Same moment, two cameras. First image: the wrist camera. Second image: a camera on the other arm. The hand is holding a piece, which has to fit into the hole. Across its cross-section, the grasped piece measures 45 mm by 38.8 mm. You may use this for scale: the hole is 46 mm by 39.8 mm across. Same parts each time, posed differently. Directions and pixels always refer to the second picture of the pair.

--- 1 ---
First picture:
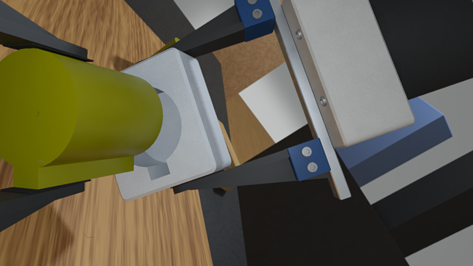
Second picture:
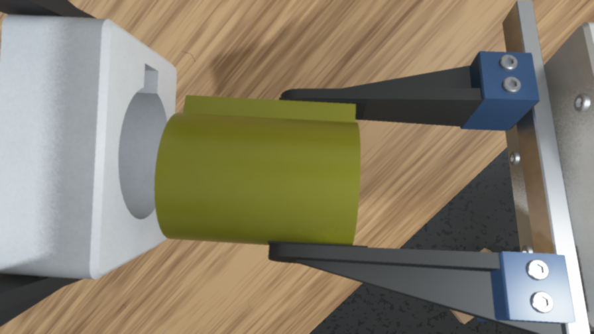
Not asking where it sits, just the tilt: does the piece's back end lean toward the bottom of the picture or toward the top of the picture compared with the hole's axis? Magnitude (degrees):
0 degrees
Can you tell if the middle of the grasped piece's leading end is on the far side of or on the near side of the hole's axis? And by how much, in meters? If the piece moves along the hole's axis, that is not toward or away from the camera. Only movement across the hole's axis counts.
0.003 m to the far side
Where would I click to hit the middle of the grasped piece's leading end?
[177, 175]
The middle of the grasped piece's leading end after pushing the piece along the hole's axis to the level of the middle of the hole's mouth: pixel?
[149, 174]
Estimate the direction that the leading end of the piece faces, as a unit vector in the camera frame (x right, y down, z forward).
[-1.00, -0.06, 0.03]

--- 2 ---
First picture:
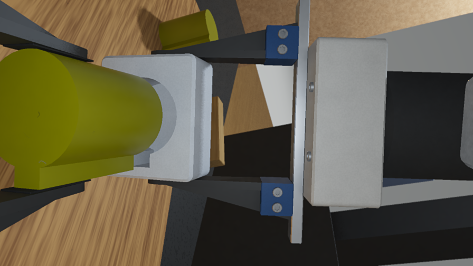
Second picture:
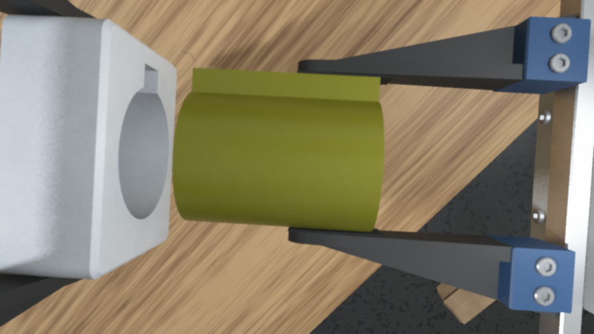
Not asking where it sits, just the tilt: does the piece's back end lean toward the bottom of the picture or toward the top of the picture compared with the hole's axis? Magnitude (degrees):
0 degrees
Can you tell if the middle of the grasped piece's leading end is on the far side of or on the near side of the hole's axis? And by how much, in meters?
0.000 m
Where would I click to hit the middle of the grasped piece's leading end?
[192, 156]
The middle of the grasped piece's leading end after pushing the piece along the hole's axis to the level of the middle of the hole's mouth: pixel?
[147, 153]
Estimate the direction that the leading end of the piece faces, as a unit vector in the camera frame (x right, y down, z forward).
[-1.00, -0.06, 0.03]

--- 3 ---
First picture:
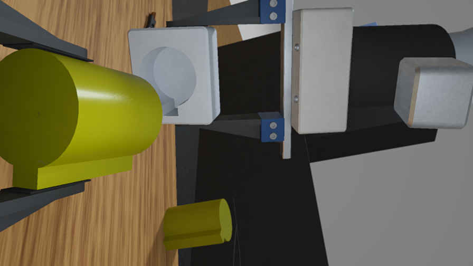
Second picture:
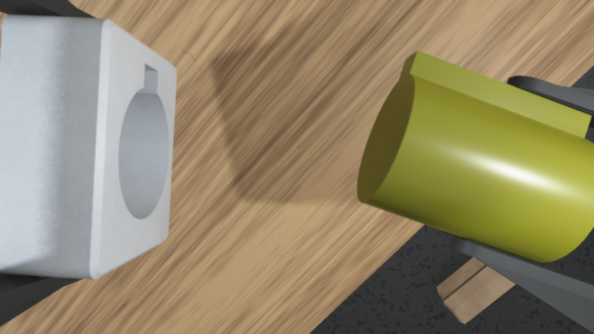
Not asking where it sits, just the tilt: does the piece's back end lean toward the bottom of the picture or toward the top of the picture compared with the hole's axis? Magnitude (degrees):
16 degrees down
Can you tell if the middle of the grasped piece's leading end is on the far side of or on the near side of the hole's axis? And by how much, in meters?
0.005 m to the near side
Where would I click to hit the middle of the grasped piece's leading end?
[382, 138]
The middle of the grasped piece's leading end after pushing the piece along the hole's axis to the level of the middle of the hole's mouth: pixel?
[142, 125]
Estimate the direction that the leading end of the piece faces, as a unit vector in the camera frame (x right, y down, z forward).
[-0.94, -0.33, -0.08]
